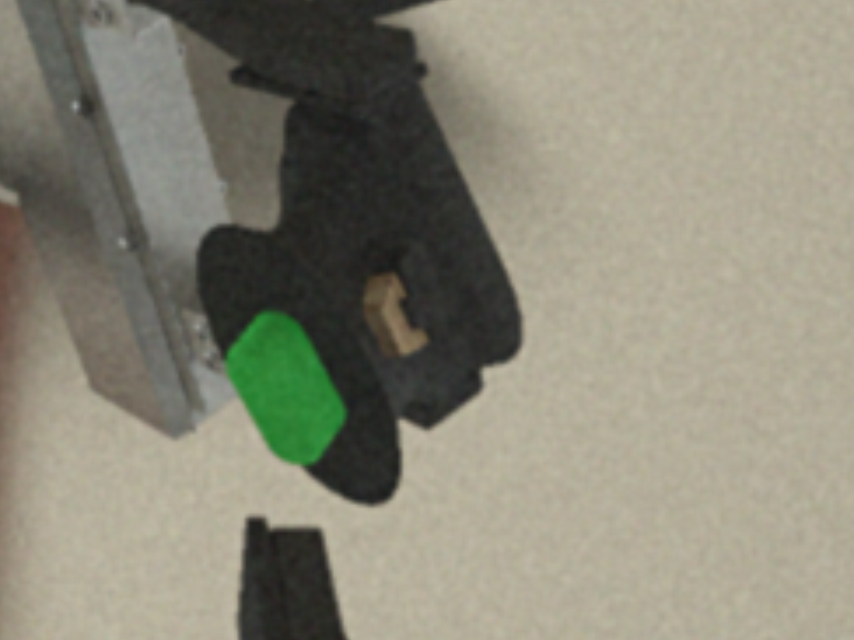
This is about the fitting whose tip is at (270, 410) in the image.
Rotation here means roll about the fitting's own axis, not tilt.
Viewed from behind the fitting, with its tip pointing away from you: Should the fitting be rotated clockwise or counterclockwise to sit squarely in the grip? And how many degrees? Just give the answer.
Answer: Counterclockwise, 14°

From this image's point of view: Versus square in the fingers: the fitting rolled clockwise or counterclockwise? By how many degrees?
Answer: Counterclockwise, 14°

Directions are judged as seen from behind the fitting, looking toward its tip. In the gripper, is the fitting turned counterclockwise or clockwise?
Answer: Clockwise
